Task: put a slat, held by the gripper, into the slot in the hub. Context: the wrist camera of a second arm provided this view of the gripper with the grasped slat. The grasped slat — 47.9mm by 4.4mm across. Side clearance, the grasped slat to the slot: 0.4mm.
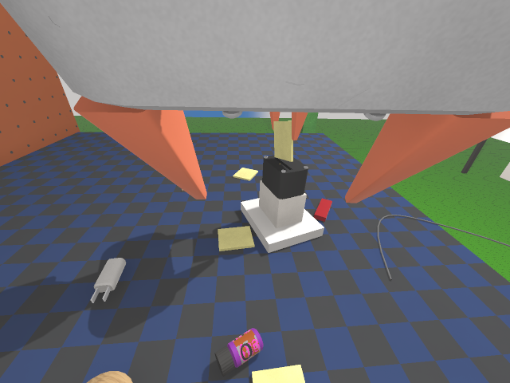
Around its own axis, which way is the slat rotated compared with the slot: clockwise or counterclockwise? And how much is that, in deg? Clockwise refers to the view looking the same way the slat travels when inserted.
counterclockwise, 1°
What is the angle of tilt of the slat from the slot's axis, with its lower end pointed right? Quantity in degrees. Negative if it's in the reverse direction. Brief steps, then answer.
Lower end at (283, 159)
50 mm back along its center line: (283, 125)
If it were straight, that would be at (286, 126)
The difference has a component of 3.9 px left
At about 0.69 px/mm, that's 3.9 / 0.69 = 5.7 mm
Its top leans asin(5.7 / 50) = 7° that way, so its lower end points right
Answer: +7
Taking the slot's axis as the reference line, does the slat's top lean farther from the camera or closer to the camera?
farther
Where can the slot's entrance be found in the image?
(282, 163)
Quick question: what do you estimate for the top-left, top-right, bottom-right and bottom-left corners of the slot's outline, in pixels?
(274, 158), (276, 157), (292, 169), (289, 169)
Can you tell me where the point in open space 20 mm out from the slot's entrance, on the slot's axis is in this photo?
(284, 151)
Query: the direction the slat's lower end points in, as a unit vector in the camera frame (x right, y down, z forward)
[0.06, 0.94, 0.33]
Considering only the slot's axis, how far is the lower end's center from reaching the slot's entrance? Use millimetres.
7.2 mm
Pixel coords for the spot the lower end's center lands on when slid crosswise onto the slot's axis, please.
(283, 159)
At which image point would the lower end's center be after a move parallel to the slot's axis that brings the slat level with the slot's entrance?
(282, 163)
